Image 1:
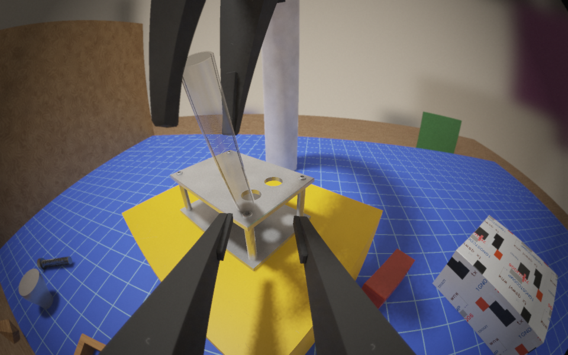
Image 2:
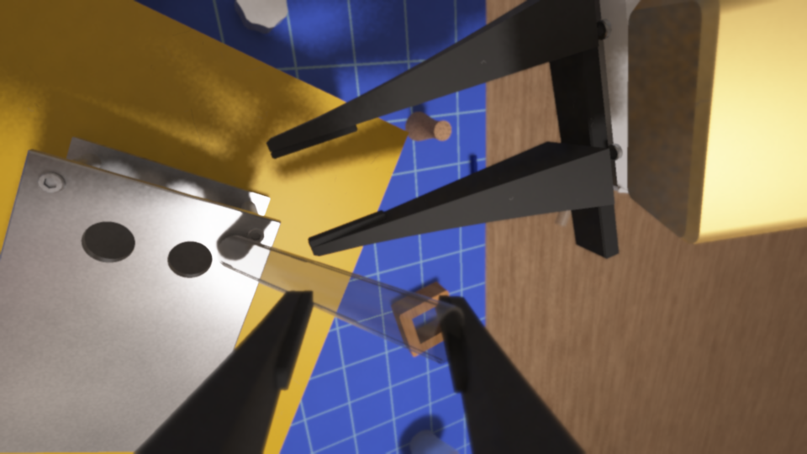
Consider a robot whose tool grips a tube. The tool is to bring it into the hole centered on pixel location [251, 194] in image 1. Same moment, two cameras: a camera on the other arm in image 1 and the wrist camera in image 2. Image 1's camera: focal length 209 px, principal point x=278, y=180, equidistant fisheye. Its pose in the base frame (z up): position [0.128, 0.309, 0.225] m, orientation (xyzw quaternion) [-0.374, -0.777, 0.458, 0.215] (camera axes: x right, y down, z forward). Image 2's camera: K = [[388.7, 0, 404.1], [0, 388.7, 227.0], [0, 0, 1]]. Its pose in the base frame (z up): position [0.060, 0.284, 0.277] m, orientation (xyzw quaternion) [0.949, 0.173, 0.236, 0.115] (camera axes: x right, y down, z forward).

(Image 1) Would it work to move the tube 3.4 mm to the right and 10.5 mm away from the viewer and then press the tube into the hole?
No. Swing the tube's rear end 7.3 degrees to the right and 25.5 degrees away from the viewer, pivoting on its tip. Then make that move, and push it straight in.
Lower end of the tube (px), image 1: x=245, y=203
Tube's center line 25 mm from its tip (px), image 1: x=233, y=172
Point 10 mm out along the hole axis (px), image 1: x=249, y=178
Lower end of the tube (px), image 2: x=234, y=252
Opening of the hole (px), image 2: x=190, y=259
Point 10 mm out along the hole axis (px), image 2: x=187, y=274
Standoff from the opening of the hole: 2.3 mm
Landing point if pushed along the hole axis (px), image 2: x=233, y=249
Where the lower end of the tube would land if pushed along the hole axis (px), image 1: x=245, y=207
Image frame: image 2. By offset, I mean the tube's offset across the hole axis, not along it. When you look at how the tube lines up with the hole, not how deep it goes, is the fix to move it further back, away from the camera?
Yes
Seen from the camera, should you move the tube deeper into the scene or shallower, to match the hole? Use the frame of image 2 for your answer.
Deeper
